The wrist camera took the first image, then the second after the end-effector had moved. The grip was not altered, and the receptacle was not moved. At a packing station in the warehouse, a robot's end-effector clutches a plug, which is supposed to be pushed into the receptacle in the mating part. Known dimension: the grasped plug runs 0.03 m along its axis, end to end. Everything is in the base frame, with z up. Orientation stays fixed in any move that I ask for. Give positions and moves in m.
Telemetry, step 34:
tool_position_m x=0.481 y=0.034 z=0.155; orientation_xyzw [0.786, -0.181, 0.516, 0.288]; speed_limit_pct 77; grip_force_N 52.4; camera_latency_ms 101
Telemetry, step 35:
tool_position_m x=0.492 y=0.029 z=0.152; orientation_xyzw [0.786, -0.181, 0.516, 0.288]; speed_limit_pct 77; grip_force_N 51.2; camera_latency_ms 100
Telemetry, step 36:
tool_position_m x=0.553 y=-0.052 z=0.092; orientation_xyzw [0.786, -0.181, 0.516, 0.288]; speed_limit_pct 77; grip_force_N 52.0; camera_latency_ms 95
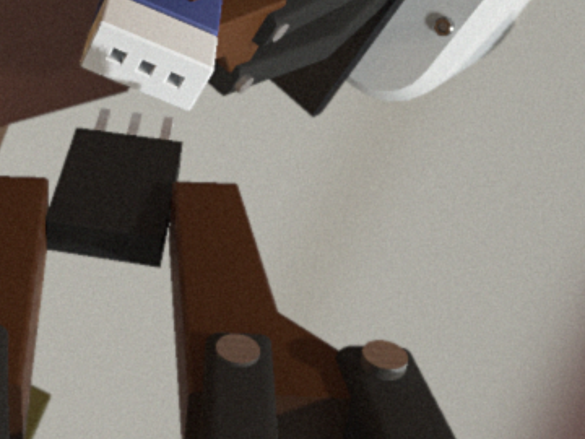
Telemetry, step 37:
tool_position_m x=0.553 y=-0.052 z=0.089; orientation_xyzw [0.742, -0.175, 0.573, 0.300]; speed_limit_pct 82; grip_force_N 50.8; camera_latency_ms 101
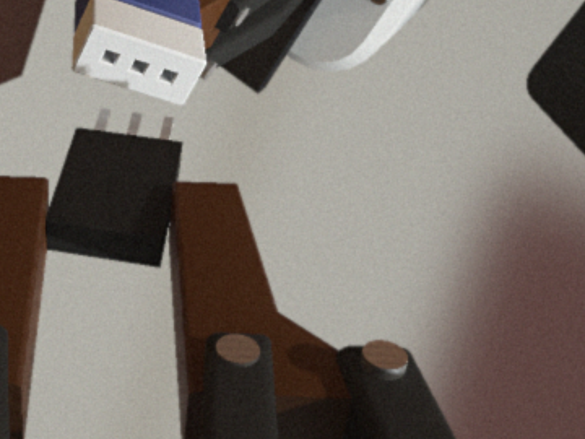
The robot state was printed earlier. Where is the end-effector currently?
x=0.553 y=-0.052 z=0.089
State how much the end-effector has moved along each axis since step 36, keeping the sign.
x=0.000 y=0.000 z=-0.003
